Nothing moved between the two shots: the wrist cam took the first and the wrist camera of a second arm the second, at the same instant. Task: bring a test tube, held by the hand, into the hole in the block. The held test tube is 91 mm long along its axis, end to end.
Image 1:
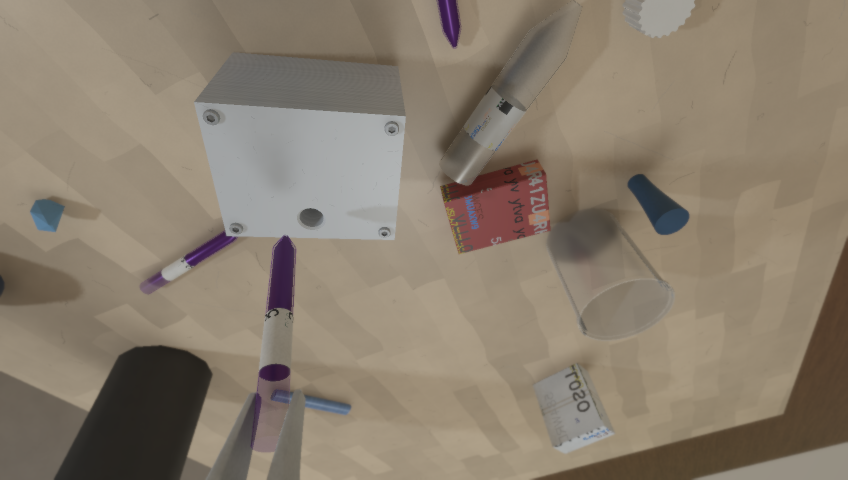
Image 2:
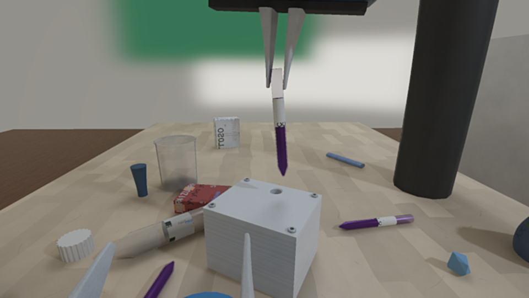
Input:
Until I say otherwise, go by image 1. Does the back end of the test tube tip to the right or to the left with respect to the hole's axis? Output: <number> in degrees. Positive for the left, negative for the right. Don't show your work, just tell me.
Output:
-5

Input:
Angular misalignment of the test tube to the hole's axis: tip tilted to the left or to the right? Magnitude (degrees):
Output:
5° left
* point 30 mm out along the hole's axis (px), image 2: (276, 161)
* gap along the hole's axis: 18.6 mm
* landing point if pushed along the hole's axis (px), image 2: (282, 194)
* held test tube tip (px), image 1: (285, 236)
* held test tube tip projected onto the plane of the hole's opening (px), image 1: (291, 211)
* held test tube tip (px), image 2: (283, 176)
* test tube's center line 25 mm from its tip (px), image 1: (282, 276)
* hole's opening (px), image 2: (275, 190)
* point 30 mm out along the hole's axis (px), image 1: (304, 261)
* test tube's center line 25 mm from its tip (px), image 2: (281, 149)

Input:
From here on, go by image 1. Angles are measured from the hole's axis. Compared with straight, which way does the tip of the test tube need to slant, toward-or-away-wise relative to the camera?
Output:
Toward the camera

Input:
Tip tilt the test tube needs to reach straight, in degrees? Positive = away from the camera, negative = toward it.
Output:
-2°
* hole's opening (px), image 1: (311, 219)

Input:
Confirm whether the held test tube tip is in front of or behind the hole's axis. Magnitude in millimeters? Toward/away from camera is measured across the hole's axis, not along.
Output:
2.1 mm in front

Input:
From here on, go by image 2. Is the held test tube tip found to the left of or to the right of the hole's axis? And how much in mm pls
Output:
6.6 mm right

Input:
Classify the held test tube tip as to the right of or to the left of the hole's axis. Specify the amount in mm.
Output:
6.6 mm right

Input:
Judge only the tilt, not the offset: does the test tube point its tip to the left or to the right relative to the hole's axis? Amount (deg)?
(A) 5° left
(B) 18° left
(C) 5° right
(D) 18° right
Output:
C
